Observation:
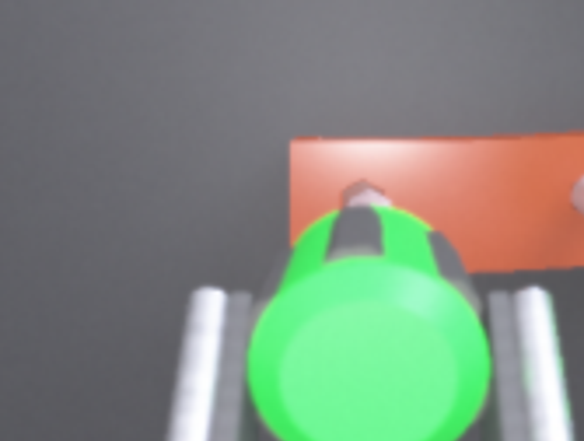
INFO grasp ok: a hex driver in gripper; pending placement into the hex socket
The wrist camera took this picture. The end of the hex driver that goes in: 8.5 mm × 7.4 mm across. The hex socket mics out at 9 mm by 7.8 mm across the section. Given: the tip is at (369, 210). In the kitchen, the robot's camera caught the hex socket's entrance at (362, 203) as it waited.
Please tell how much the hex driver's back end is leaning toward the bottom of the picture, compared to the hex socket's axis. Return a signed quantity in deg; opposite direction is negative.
2
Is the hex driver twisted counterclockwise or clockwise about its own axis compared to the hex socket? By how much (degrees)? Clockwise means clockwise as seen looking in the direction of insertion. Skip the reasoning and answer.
0 degrees
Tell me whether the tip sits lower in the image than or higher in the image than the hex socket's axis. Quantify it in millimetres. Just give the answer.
0.7 mm lower
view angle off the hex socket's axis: 6 degrees
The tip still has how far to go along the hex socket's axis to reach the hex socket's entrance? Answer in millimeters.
Hard to tell from nearly end-on: probably 0 to 18 mm. A side view would help.
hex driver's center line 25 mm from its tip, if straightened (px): (368, 227)
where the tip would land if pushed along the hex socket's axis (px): (369, 206)
